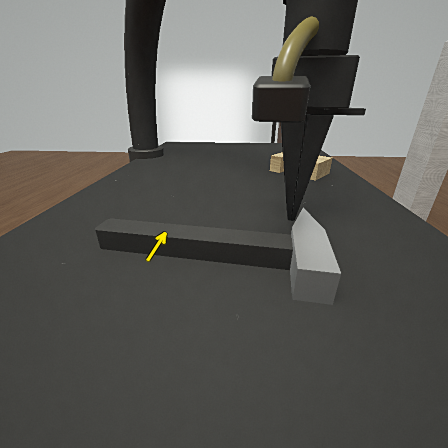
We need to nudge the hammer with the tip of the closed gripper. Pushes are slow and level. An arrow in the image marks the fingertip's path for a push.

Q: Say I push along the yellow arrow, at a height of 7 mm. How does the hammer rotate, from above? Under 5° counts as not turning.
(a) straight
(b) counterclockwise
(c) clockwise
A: c

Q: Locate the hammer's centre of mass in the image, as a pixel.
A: (295, 251)
